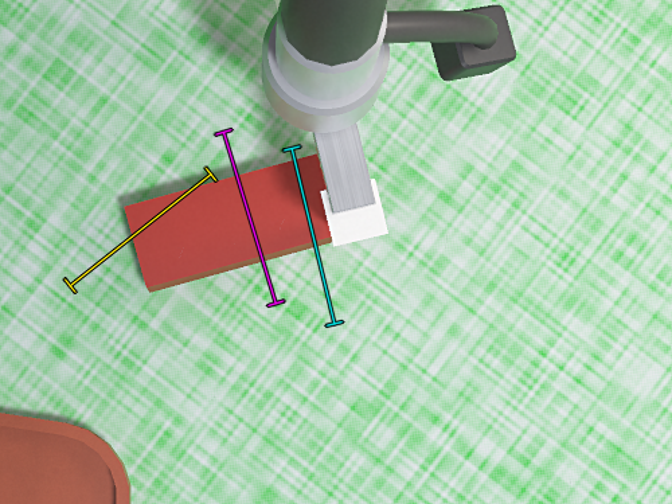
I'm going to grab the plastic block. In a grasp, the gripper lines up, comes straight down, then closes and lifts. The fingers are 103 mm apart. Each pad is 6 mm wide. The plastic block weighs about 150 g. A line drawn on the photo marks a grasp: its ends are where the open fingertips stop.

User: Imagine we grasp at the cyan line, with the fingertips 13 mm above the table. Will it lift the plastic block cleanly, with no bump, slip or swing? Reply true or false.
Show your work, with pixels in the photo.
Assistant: Open fingertips: (291, 148) and (334, 323)
Way in: clear.
The fingers overlap it by 15 mm from their tips.
Width at the pads: 47 mm
Once gripped, the pads press on it about 5° from head-on.
Weight: about 150 g
Center of mass: (244, 220), 36 mm horizontally from the middle of where it's gripped
The pads can hold that.
Answer: true
